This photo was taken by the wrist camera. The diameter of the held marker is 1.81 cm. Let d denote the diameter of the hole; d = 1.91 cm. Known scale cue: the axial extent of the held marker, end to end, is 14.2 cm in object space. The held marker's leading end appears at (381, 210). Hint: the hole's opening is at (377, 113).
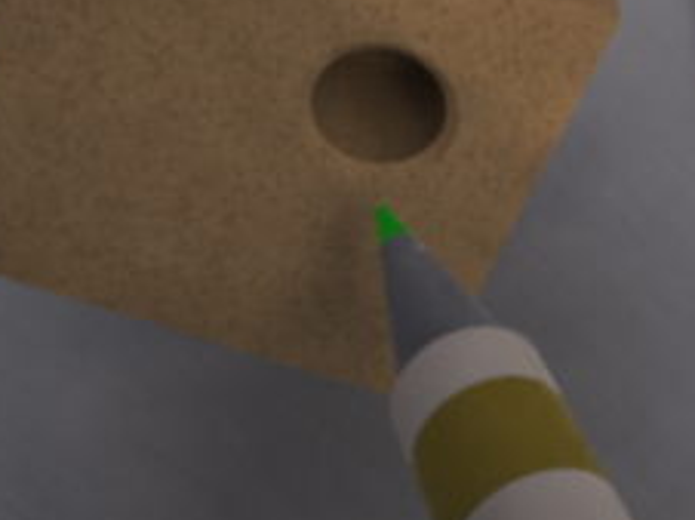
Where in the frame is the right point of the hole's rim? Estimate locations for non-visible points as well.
(445, 124)
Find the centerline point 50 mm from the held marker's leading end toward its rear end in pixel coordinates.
(491, 440)
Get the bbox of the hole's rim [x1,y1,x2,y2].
[308, 53, 445, 170]
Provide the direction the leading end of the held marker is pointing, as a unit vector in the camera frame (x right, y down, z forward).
[-0.40, -0.48, 0.78]
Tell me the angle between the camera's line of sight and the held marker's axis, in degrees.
33.8°
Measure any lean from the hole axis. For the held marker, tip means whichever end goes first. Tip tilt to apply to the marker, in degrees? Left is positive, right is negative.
-17.8°
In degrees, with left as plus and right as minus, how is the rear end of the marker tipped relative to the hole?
-17.8°
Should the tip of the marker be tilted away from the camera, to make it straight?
No
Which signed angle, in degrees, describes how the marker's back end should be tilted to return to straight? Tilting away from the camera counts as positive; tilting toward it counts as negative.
+4.8°
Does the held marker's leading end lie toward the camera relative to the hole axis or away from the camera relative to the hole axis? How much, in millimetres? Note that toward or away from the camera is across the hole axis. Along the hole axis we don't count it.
Away, 6.6 mm
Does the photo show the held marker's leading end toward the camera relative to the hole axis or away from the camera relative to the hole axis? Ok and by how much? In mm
Away, 6.6 mm
